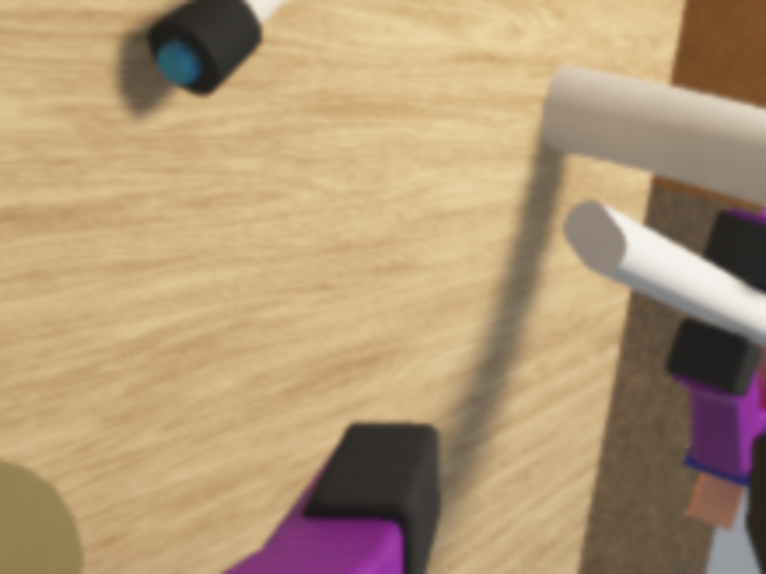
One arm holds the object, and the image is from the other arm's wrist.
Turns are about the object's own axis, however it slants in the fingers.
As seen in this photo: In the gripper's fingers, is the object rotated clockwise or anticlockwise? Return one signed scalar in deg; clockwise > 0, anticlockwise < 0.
+31
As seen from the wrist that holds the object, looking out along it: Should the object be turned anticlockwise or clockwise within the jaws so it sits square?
clockwise
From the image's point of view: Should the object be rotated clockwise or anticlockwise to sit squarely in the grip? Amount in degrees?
31° anticlockwise
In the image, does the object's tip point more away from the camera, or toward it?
toward
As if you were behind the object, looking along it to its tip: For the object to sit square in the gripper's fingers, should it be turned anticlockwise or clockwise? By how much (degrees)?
31° clockwise
